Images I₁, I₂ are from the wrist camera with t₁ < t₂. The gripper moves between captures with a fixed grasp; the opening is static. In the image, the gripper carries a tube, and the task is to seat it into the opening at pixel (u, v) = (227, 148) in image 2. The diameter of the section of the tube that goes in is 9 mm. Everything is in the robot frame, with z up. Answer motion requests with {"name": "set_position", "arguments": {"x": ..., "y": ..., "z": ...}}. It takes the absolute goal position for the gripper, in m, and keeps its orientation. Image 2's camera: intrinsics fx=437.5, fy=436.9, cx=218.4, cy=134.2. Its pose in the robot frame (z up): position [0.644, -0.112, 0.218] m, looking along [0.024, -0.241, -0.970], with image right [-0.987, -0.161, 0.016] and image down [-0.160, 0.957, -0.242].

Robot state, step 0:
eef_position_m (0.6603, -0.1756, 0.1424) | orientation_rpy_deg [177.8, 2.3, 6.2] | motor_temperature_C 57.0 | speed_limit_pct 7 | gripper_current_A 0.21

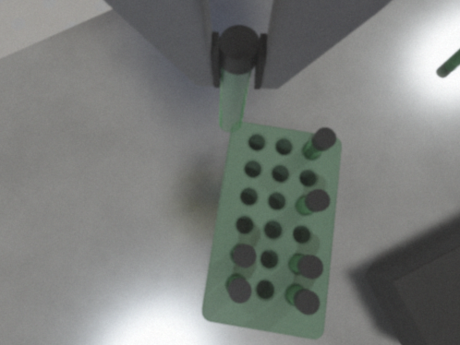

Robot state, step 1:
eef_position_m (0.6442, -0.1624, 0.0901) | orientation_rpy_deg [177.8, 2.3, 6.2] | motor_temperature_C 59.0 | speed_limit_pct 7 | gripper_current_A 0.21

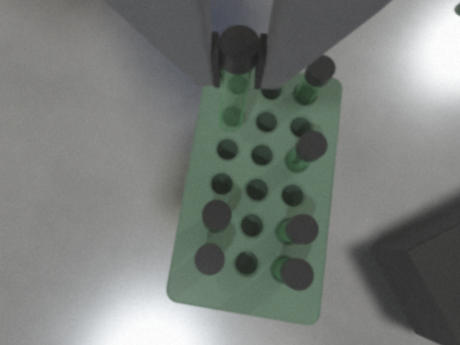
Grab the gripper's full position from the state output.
(0.6442, -0.1624, 0.0901)
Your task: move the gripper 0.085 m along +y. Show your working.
Now at (0.6442, -0.1624, 0.0901)
Move by (0.0000, 0.0850, 0.0000)
x: 0.6442 + 0.0000 = 0.6442
y: -0.1624 + 0.0850 = -0.0774
z: 0.0901 + 0.0000 = 0.0901
Final answer: {"name": "set_position", "arguments": {"x": 0.6442, "y": -0.0774, "z": 0.0901}}
